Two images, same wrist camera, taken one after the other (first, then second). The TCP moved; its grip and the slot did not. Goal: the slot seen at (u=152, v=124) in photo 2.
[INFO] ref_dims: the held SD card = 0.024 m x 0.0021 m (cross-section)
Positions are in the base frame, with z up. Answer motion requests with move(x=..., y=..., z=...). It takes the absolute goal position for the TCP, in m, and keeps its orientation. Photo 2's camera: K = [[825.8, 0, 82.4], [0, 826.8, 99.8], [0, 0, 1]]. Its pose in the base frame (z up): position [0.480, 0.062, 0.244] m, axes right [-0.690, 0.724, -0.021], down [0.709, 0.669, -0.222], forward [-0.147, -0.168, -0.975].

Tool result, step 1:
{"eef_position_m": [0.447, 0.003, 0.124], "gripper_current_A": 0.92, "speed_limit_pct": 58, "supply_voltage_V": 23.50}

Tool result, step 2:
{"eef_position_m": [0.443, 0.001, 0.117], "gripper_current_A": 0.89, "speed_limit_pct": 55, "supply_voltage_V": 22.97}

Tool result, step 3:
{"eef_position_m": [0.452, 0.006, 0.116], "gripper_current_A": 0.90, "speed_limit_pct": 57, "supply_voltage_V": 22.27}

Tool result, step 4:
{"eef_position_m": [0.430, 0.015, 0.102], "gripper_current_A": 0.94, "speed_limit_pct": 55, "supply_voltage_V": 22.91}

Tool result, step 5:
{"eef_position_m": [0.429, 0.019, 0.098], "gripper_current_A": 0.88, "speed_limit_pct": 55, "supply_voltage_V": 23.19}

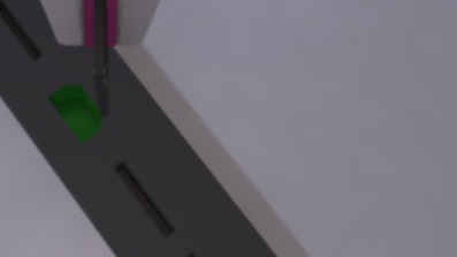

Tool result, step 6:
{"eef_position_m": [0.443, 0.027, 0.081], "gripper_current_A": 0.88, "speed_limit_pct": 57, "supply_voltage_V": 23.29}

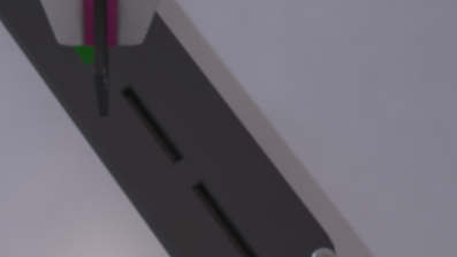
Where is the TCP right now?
[0.443, 0.027, 0.081]
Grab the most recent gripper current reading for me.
0.88 A
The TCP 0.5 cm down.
move(x=0.443, y=0.027, z=0.076)
